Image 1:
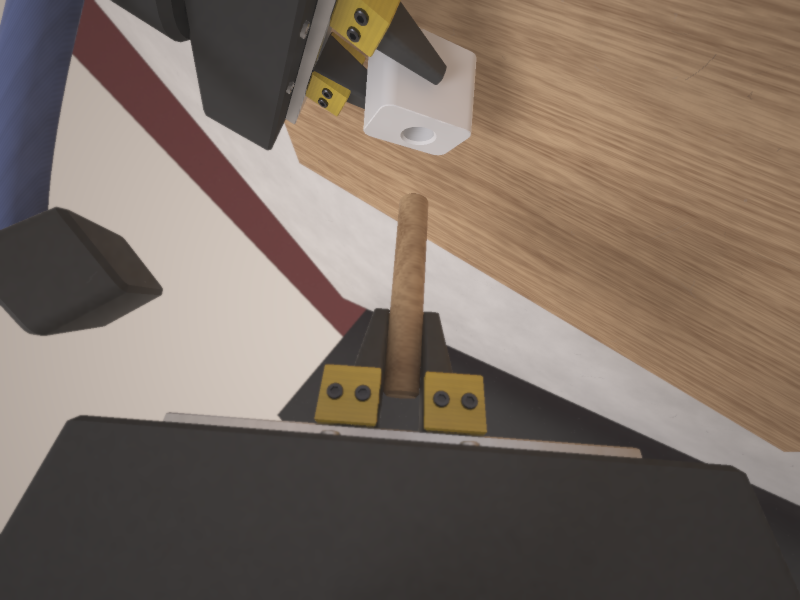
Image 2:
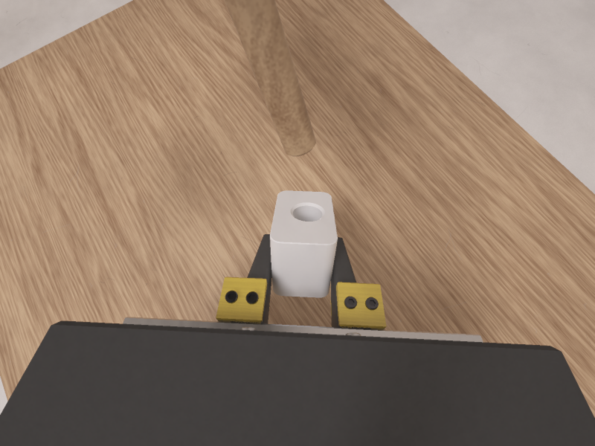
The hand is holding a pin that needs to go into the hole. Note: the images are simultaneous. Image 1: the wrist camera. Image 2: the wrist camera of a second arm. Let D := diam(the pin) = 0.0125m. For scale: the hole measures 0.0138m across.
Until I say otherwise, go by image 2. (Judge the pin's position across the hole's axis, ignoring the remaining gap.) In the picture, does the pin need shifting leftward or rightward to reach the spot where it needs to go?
It needs shifting rightward.
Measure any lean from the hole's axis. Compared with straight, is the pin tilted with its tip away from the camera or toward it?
It's tilted with its tip away from the camera.
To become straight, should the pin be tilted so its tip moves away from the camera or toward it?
It should be tilted so its tip moves toward the camera.
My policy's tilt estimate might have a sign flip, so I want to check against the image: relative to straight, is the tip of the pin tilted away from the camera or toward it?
The tip is tilted away from the camera.
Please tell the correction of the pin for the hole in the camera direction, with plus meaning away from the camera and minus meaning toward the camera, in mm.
+2 mm
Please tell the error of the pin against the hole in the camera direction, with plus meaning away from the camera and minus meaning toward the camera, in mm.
-2 mm
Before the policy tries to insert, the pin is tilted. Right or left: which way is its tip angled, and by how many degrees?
Right, 19 degrees
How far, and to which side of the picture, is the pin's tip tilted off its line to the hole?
19° to the right
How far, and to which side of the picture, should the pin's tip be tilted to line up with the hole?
19° to the left
